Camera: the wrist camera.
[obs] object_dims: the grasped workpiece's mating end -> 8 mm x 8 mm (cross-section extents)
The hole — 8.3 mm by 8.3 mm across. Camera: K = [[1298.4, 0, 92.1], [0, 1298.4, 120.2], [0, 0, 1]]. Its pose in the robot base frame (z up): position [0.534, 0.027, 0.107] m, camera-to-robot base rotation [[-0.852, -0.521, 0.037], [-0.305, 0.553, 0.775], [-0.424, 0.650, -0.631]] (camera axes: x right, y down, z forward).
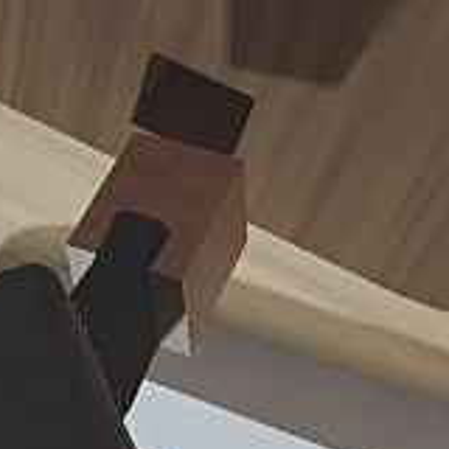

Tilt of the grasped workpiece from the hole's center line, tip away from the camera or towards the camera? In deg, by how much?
Towards, 2°

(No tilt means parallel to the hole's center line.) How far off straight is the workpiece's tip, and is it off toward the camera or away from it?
2°, toward the camera

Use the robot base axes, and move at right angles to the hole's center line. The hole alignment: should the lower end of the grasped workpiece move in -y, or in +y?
+y

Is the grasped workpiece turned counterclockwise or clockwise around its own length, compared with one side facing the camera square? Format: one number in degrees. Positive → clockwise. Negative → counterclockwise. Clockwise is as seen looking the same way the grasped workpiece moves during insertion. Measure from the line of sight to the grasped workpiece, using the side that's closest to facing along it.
-22

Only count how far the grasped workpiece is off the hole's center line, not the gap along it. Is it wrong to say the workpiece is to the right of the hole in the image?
No

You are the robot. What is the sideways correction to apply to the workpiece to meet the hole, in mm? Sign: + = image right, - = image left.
-2.7 mm

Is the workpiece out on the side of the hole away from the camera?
No

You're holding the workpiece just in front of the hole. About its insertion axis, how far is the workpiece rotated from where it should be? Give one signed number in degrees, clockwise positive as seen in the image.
-17°

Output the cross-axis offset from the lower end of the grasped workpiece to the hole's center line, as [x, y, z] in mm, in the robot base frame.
[2.6, 2.4, 0.0]

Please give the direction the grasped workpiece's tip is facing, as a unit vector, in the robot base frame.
[0.00, -0.04, -1.00]

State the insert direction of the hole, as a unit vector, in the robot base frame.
[0.00, 0.00, -1.00]
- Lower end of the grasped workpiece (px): [193, 183]
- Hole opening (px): [190, 111]
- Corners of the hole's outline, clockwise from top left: [151, 50], [256, 98], [227, 169], [130, 122]
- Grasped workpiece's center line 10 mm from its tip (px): [133, 292]
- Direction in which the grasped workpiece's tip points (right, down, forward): [0.43, -0.67, 0.60]
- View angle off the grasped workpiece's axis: 53°
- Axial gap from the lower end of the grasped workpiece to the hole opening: 7.7 mm
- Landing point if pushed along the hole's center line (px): [233, 111]
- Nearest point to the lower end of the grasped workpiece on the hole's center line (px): [149, 181]
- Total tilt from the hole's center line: 2°
